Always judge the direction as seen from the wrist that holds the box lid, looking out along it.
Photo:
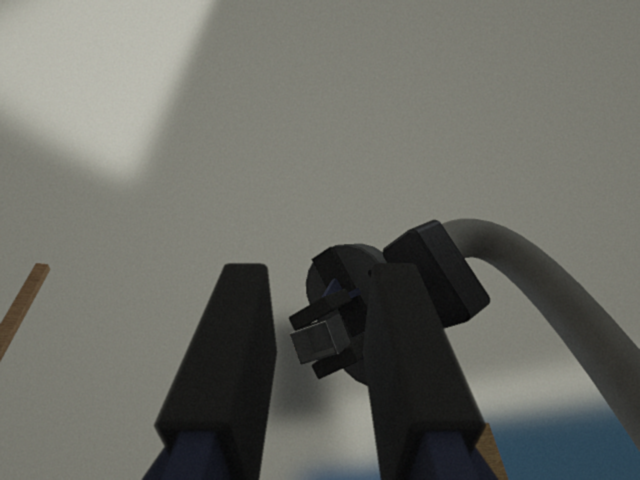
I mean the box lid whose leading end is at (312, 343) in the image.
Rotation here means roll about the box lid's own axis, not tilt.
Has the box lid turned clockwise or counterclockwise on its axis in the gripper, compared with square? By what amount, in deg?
counterclockwise, 8°

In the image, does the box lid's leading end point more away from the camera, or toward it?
toward
